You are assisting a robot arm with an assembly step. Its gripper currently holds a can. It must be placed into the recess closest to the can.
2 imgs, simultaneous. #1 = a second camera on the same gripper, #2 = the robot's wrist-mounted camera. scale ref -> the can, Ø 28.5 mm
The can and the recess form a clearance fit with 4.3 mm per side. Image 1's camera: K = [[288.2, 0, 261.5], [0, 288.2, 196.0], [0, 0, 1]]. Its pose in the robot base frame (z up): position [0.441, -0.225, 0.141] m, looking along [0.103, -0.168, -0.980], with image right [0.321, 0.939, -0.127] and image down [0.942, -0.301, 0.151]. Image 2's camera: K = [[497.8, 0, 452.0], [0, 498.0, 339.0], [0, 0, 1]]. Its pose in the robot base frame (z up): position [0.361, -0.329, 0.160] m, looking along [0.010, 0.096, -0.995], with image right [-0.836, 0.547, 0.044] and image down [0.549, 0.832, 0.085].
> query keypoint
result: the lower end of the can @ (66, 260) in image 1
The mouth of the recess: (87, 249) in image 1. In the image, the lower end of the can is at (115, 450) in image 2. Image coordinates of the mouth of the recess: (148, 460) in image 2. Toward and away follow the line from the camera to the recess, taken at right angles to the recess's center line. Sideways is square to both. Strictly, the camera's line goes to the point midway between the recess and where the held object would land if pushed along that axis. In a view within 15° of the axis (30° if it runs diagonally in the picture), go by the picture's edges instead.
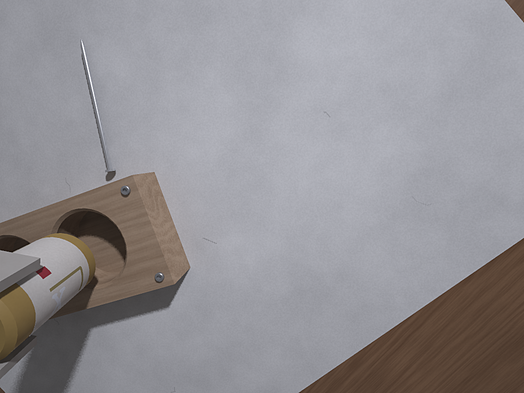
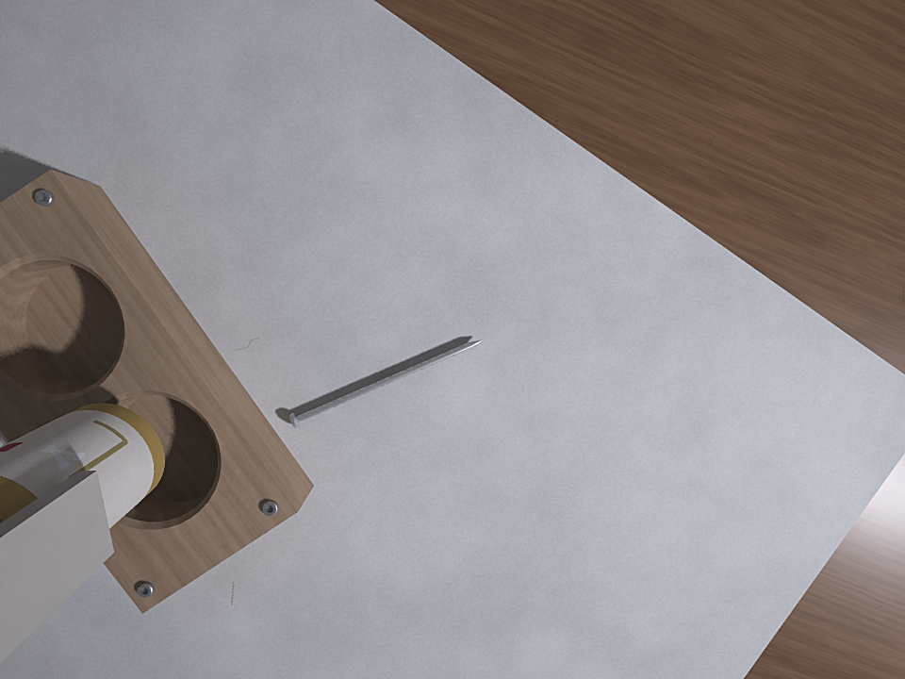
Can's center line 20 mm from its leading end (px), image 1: (33, 283)
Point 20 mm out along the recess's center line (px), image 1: (52, 265)
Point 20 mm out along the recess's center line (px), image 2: (101, 488)
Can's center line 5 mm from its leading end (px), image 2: (102, 459)
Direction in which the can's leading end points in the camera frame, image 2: [0.00, -0.23, 0.97]
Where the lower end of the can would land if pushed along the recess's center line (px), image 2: (129, 443)
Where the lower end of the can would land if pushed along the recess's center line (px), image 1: (77, 255)

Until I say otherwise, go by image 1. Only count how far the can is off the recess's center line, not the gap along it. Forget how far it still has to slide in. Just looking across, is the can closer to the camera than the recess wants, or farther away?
farther away

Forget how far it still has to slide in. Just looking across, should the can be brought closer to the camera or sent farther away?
closer

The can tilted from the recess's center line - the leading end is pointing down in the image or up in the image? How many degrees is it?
Up, 7 degrees

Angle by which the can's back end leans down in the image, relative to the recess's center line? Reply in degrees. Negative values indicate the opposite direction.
7

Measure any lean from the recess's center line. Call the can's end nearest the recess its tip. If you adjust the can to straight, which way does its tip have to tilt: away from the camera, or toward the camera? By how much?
Toward the camera, 5 degrees
